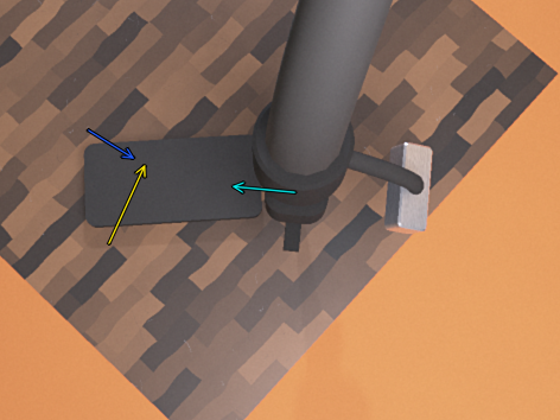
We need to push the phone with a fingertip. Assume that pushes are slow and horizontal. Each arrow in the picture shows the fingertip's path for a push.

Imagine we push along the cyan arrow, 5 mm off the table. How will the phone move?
It slides along with almost no turn.
